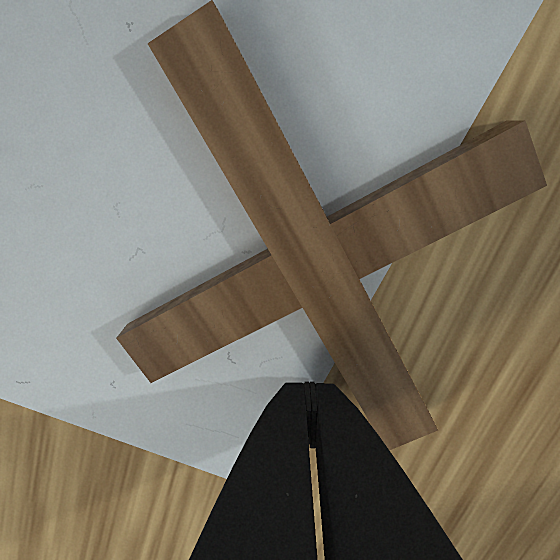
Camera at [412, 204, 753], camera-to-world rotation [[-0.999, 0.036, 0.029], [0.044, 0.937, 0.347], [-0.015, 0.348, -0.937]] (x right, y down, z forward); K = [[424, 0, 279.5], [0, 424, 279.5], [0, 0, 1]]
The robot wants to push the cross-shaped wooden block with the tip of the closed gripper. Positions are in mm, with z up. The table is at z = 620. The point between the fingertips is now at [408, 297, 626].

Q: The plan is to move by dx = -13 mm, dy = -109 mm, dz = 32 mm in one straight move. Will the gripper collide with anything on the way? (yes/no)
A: yes

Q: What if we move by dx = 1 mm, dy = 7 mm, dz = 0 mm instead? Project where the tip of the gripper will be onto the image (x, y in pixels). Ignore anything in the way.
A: [307, 416]

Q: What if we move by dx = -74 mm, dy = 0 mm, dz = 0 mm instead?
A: [519, 393]
